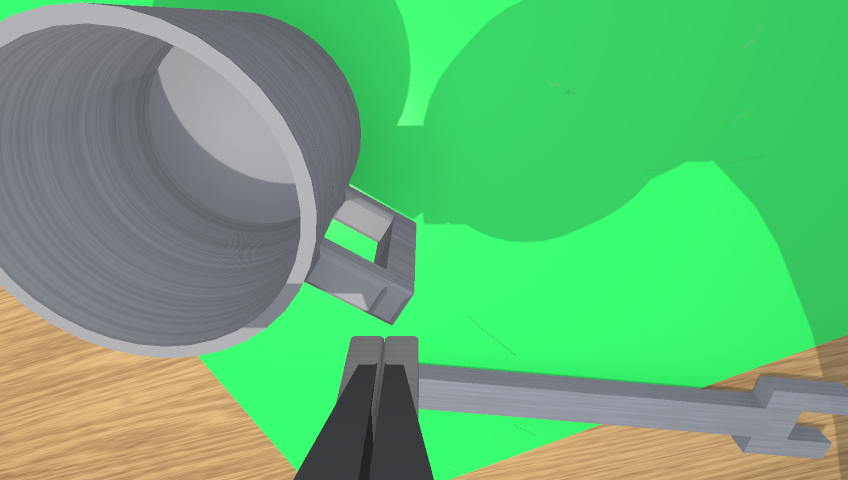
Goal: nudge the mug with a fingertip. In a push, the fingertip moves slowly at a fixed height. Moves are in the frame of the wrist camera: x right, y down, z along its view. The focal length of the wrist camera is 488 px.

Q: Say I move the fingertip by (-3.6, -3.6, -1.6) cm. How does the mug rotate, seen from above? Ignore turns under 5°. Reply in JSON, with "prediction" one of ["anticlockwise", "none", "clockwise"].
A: {"prediction": "anticlockwise"}
